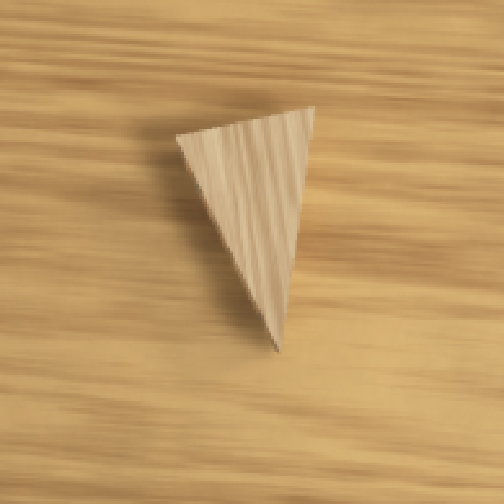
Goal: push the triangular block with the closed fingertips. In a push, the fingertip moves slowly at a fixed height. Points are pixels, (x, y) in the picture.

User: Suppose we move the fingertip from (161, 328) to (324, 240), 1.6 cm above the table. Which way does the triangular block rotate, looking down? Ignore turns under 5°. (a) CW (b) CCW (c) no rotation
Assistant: b

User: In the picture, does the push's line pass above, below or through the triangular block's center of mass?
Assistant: Below it

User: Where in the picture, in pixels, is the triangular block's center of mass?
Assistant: (255, 207)

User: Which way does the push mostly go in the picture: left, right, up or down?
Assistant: right
